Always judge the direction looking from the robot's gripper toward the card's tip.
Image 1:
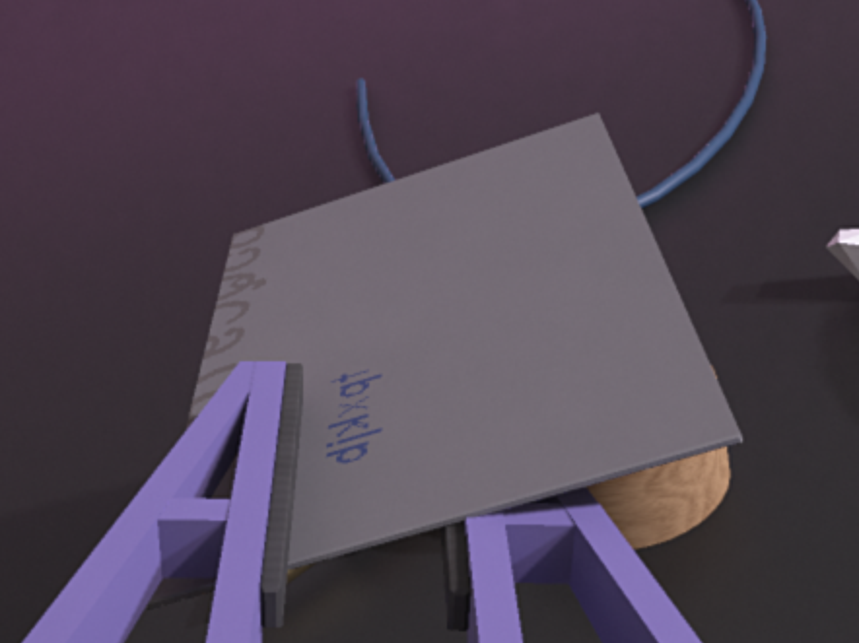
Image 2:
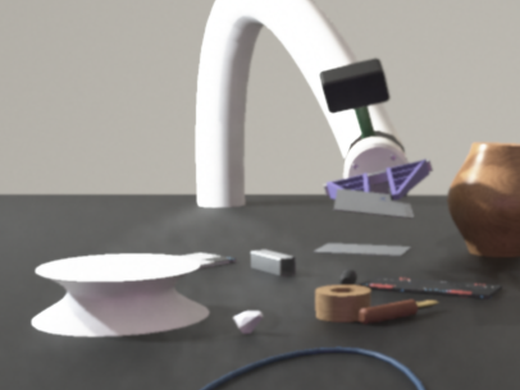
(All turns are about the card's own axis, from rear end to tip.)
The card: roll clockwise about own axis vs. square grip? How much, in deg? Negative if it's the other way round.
-20
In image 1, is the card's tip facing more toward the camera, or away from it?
Away
